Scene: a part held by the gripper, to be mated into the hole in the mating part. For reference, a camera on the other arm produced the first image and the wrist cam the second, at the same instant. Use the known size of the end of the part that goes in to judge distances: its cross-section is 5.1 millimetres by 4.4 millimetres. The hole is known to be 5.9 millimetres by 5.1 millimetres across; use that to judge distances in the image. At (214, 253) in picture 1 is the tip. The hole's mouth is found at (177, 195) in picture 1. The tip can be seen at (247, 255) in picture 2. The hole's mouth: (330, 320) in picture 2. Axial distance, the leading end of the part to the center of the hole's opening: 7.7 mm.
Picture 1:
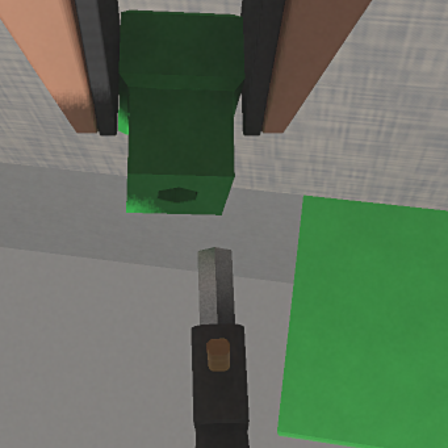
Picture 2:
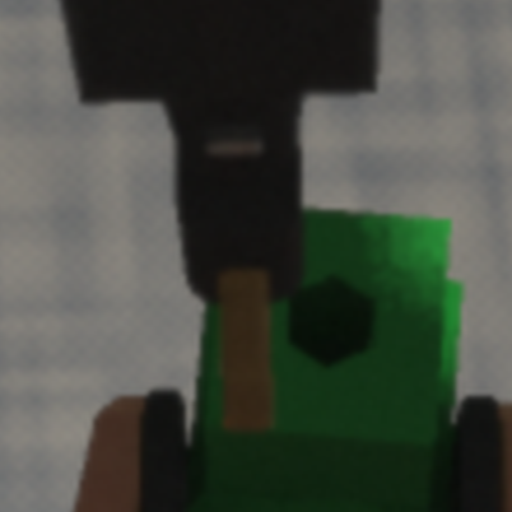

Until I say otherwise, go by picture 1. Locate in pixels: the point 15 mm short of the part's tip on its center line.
(219, 368)
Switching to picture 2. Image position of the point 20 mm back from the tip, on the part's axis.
(237, 124)
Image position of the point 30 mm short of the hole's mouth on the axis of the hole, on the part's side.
(343, 106)
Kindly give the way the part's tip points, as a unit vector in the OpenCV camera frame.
[0.02, 0.37, 0.93]
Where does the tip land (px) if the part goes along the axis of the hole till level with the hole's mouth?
(248, 304)
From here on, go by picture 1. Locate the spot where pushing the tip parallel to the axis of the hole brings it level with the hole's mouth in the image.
(213, 198)
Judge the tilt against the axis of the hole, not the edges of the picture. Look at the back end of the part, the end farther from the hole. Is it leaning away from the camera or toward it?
Toward it
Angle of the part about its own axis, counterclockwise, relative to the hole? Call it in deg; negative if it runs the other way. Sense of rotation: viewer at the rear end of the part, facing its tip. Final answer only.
7
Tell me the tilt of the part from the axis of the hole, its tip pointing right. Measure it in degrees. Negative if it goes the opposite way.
-1
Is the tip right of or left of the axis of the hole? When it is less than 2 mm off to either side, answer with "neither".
Right
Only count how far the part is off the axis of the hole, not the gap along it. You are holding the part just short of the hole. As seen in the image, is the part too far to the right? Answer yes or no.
Yes
